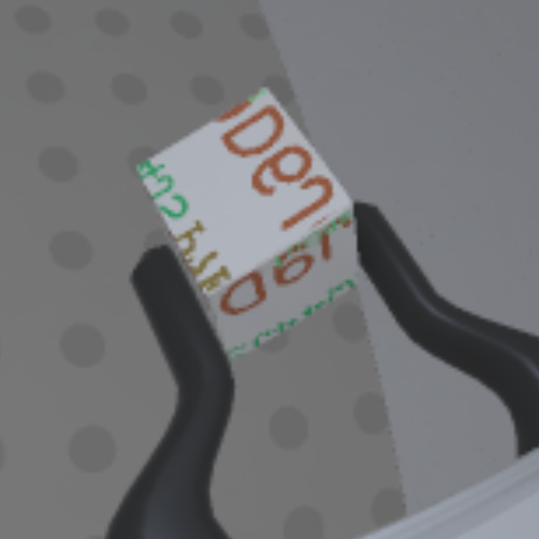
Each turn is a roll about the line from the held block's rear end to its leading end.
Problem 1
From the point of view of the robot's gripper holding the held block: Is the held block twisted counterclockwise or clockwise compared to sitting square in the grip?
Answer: counterclockwise
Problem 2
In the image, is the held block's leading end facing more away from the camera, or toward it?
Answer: away
